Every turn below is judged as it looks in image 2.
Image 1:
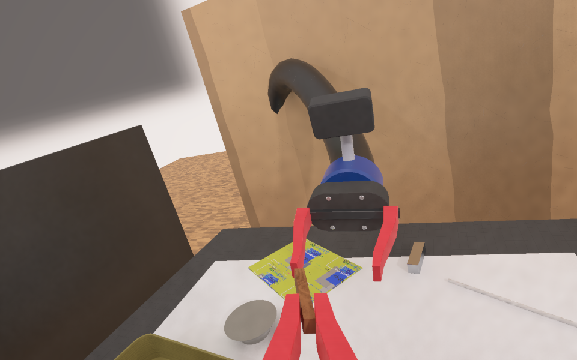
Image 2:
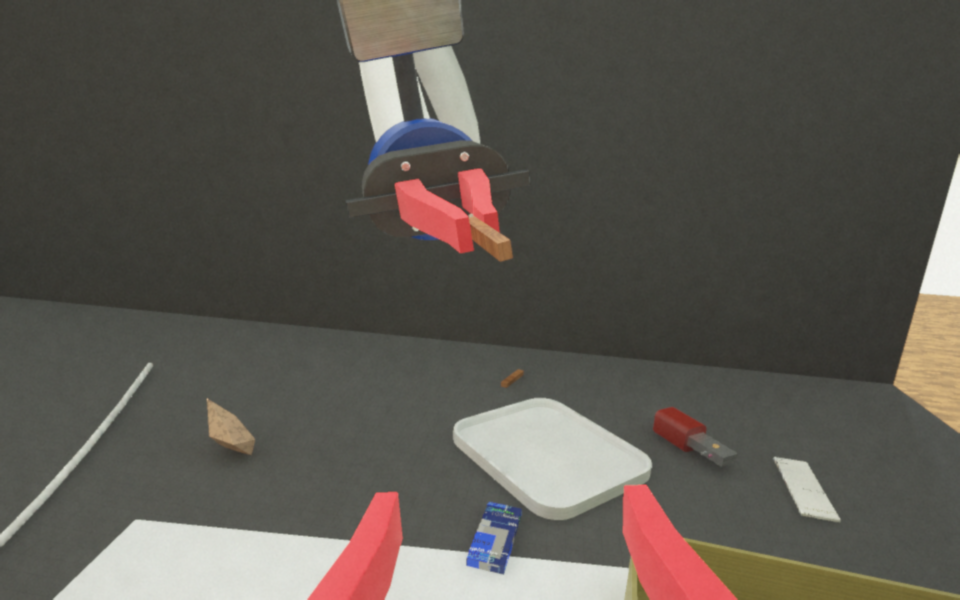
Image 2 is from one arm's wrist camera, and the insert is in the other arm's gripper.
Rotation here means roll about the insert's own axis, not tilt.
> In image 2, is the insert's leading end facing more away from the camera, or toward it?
Toward
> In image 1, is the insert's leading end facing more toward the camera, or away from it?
Away
